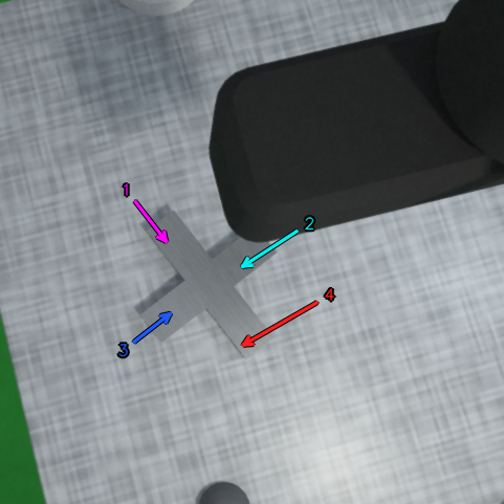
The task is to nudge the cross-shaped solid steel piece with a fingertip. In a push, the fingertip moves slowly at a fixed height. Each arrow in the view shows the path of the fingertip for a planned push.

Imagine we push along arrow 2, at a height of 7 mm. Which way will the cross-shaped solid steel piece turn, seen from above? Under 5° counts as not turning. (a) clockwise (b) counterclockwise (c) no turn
c
